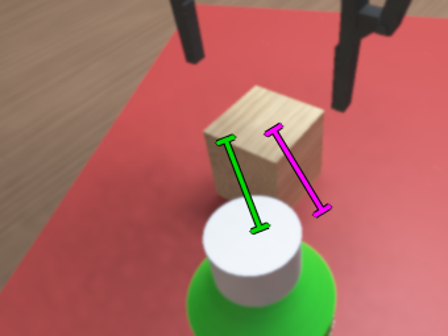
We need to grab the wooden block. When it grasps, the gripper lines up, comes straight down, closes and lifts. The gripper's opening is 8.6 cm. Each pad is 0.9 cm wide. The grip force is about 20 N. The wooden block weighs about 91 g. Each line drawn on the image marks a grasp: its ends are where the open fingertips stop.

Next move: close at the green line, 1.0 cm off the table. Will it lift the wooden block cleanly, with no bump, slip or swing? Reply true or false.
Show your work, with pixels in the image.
Open fingertips: (225, 140) and (259, 228)
Way in: clear.
The fingers overlap it by 4.5 cm from their tips.
They meet a corner or a slope.
That's too steep for friction to hold.
Answer: false
